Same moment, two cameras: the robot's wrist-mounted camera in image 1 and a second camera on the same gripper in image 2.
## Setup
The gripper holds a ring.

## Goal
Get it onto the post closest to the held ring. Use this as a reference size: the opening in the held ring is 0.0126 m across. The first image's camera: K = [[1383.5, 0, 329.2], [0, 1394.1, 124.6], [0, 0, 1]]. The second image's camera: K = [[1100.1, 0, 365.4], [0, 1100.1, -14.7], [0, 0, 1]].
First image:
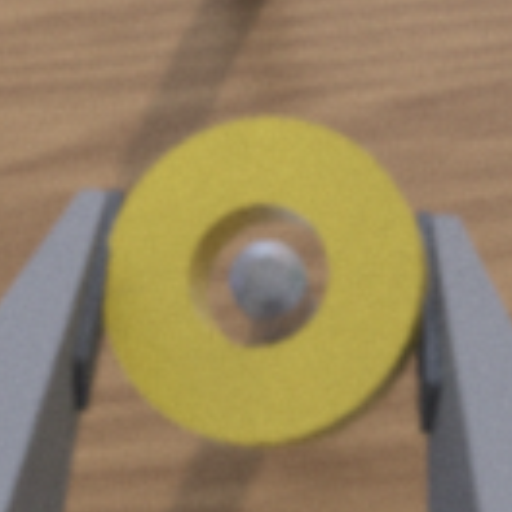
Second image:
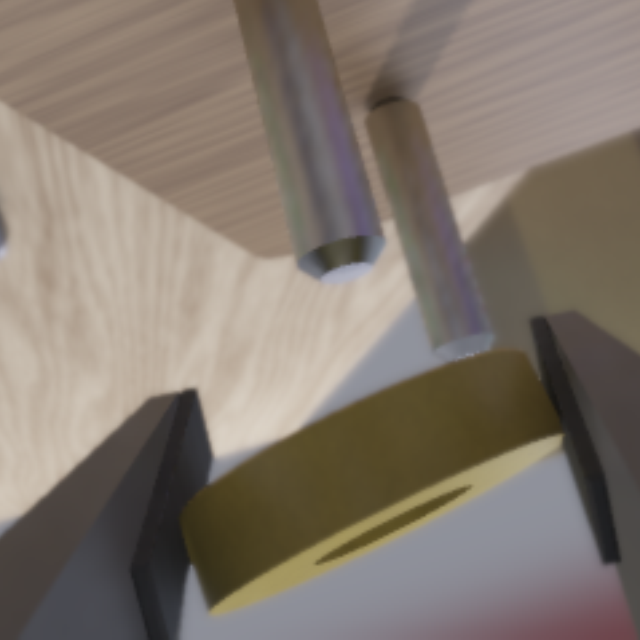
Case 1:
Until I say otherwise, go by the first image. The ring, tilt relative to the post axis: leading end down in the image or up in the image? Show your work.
Leading end at (274, 288)
10 mm back along its center line: (248, 266)
If it were straight, that would be at (266, 271)
The difference has a component of 5.1 px up in the image
At about 11.86 px/mm, that's 5.1 / 11.86 = 0.4 mm
Its tail end leans asin(0.4 / 10) = 2° that way, so its leading end points down in the image
Answer: down
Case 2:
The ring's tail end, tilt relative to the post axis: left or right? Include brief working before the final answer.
Leading end at (274, 288)
10 mm back along its center line: (248, 266)
If it were straight, that would be at (266, 271)
The difference has a component of 17.8 px left
At about 11.83 px/mm, that's 17.8 / 11.83 = 1.5 mm
Its tail end leans asin(1.5 / 10) = 9° that way, so its leading end points right
Answer: left
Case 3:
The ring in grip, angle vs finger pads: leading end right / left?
right
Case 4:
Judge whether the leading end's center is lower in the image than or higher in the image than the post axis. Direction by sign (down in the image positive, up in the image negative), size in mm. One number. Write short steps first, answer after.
Leading end at (274, 288), post at (266, 277)
Gap along the axis ≈ 13.0 mm
Pushed straight on, it lands at (284, 308)
Its miss has a component of 31.2 px down in the image
Scale that way ≈ 9.99 px/mm
Offset = 31.2 / 9.99 = 3.1 mm
Answer: 3.1
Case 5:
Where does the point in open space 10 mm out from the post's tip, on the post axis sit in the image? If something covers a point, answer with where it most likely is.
(257, 260)
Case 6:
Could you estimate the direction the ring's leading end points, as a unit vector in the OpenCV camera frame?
[0.19, 0.30, 0.94]
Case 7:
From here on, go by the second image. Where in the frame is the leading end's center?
(357, 435)
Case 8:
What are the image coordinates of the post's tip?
(346, 273)
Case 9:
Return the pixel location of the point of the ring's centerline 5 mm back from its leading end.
(385, 502)
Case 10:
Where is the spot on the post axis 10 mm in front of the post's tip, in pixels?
(378, 394)
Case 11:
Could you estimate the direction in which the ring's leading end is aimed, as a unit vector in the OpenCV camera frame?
[-0.41, -0.78, 0.47]
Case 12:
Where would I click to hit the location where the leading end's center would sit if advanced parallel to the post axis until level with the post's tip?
(317, 271)
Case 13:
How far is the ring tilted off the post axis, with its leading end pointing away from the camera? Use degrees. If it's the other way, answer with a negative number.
-1
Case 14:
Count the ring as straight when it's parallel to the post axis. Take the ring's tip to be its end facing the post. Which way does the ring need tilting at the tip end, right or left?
Right
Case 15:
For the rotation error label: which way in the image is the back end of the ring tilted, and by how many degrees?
Right, 9°
